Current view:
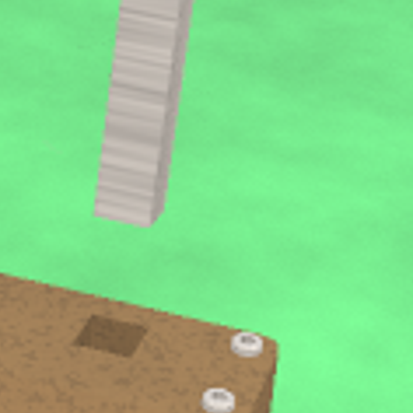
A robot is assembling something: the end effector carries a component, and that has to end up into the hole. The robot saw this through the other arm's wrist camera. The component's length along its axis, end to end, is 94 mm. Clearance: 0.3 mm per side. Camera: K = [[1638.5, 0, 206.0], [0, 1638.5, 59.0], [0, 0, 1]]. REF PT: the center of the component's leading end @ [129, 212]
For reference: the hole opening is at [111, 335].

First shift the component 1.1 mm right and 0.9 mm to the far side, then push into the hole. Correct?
Not yet. That move goes the wrong way. Tilt the component's top 2° left and 6° to the near side, pivoting on its lower end. Move the component 1.1 mm left and 0.9 mm to the far side. Then slide it straight in.
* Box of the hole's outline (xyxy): [72, 314, 149, 358]
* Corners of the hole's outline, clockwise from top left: [92, 314], [149, 327], [130, 358], [72, 343]
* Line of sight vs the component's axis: 68°
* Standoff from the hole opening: 24.9 mm
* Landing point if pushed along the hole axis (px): [117, 339]
